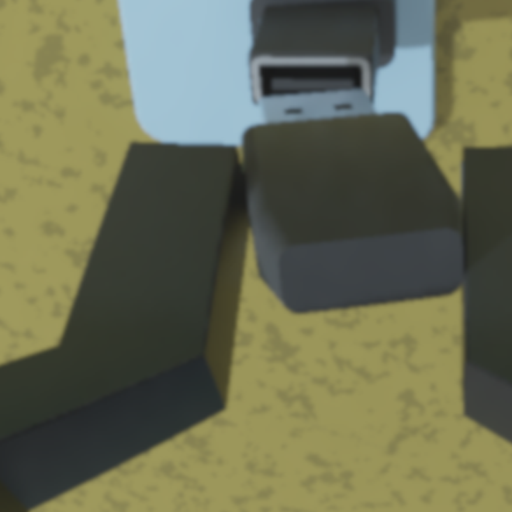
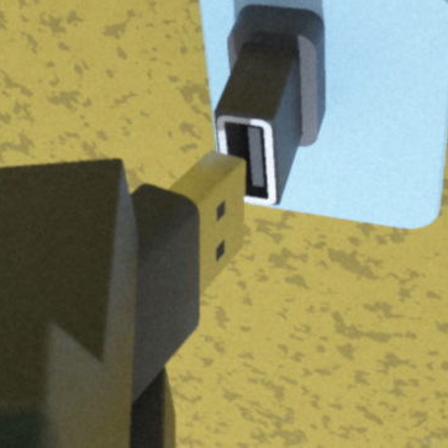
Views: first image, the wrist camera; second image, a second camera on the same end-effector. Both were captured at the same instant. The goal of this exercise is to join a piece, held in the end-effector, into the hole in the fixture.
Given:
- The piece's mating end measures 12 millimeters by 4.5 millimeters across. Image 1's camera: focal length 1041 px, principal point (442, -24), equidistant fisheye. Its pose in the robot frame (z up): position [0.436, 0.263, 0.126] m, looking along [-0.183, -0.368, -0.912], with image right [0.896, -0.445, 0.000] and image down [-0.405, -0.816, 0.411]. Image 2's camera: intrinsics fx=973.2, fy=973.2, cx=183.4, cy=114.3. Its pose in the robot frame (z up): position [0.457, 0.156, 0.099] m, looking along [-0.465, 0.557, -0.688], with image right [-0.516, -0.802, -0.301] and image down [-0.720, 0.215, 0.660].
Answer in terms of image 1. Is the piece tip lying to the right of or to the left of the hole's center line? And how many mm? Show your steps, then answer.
Tip at (313, 112), hole at (310, 81)
Gap along the axis ≈ 7.2 mm
Pushed straight in, it lands at (320, 79)
Its miss has a component of 8.7 px to the right
Scale that way ≈ 8.52 px/mm
Offset = 8.7 / 8.52 = 1.0 mm
So: 1.0 mm right

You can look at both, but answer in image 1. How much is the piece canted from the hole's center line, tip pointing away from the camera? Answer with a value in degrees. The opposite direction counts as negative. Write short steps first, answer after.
Tip at (313, 112)
30 mm back along its center line: (354, 223)
If it were straight, that would be at (277, 291)
The difference has a component of 70.2 px nearer to the camera
At about 8.8 px/mm, that's 70.2 / 8.8 = 8.0 mm
Its back end leans asin(8.0 / 30) = 15° that way, so its tip points further from the camera
So: +15

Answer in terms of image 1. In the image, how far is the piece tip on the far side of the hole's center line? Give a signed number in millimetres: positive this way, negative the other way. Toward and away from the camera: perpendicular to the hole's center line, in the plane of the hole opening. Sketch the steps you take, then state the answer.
Image 1: tip at (313, 112), hole at (310, 81)
Image 2: tip at (227, 198), hole at (247, 161)
Let g be the gap along the axis, d the offset away from image 1's camera, and s the offset to the right in image 1
s ≈ 1.0 mm
In image 1 it looks 3.3 mm out along the axis: 0.51 g + 0.86 d - 0.01 s = 3.3
In image 2 it looks 4.7 mm out along the axis: 0.74 g - 0.05 d - 0.67 s = 4.7
Solving: g = 7.2 mm, d = -0.4 mm
So: -0.4

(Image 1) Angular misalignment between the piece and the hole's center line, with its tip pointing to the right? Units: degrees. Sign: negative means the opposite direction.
-10
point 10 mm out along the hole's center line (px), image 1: (300, 127)
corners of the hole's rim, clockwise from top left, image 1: (257, 63), (362, 64), (363, 99), (261, 98)
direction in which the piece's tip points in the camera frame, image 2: [0.52, -0.43, 0.74]
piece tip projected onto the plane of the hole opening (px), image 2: (244, 154)
